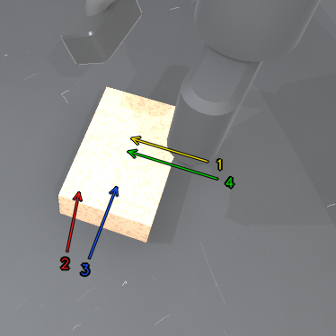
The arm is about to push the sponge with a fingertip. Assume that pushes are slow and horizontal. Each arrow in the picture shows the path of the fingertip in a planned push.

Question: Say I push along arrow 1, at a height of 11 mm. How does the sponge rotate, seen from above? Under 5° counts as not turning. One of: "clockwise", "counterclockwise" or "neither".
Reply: counterclockwise
